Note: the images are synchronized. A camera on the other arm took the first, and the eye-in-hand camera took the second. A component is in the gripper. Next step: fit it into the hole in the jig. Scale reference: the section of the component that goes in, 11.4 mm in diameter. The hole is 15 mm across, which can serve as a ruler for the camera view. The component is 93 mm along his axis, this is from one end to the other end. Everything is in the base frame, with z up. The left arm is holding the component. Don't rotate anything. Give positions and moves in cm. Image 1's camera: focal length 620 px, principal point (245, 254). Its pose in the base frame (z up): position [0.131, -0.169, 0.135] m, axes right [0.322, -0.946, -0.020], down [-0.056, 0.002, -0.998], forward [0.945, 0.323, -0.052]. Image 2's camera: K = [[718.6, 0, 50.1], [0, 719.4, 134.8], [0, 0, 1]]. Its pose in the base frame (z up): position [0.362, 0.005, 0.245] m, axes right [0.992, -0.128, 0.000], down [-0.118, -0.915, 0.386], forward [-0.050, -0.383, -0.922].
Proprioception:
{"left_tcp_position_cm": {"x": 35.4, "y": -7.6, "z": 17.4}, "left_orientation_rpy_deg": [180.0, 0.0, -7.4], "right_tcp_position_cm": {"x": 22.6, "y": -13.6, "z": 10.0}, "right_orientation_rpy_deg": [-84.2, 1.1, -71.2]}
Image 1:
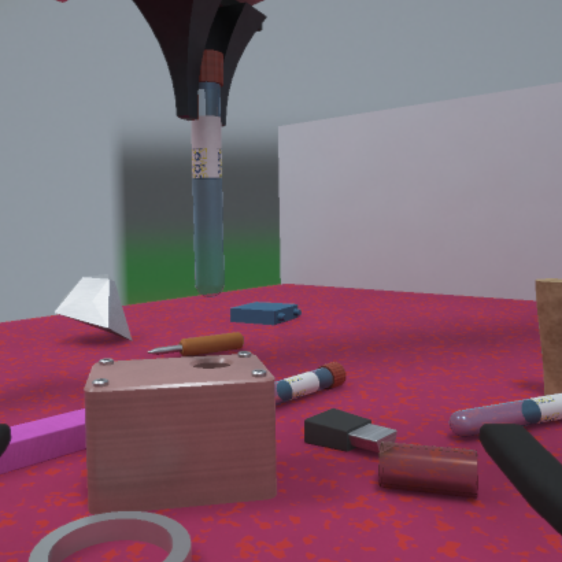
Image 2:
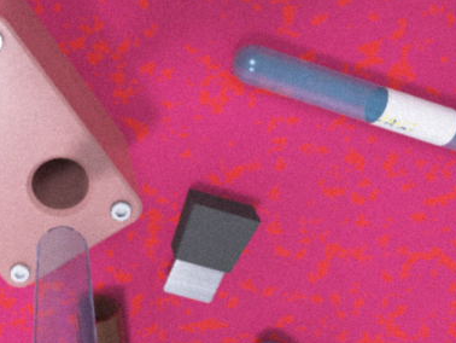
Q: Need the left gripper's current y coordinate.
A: -7.6 cm

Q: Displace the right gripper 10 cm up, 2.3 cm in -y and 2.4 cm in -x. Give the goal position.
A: {"x": 20.2, "y": -15.9, "z": 20.0}

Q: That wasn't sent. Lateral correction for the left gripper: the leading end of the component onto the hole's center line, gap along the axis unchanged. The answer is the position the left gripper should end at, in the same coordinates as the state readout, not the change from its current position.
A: {"x": 35.4, "y": -7.6, "z": 17.4}
